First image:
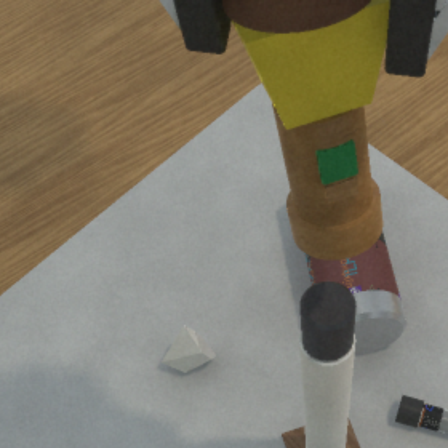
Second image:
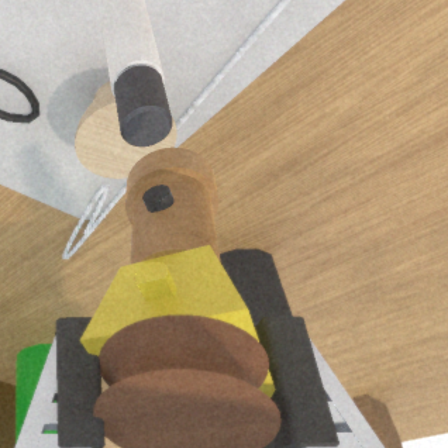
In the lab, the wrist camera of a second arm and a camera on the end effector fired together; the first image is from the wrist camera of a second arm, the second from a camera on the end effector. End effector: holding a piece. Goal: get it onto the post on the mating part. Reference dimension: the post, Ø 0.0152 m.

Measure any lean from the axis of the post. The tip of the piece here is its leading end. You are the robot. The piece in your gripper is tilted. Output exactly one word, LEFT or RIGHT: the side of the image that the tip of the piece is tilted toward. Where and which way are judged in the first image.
RIGHT

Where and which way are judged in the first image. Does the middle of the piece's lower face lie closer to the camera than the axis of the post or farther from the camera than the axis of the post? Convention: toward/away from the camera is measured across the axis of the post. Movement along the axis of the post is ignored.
Farther

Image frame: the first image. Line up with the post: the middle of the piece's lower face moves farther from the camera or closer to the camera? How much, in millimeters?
Closer, 5.0 mm

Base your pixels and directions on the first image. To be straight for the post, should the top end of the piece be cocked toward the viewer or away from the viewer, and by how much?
Toward the viewer, 13°

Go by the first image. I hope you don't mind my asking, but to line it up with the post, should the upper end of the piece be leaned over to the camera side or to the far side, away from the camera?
Camera side
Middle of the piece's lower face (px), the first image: [337, 228]
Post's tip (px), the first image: [328, 303]
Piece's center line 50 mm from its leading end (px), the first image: [305, 18]
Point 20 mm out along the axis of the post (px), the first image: [328, 262]
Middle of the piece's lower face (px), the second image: [169, 184]
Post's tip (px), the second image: [146, 129]
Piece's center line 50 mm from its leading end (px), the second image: [178, 344]
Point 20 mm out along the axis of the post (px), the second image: [156, 179]
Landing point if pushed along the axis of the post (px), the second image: [154, 114]
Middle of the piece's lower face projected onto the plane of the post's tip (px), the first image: [335, 287]

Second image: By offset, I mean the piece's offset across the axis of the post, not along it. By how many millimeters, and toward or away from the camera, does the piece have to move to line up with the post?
4.5 mm away from the camera.

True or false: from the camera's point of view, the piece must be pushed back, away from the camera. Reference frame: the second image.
True

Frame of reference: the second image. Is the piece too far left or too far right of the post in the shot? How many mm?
Right, 2.9 mm

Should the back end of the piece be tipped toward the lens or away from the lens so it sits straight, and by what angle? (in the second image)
Away from the lens, 14°

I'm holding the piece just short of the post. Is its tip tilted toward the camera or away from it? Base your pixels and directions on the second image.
Away from the camera.
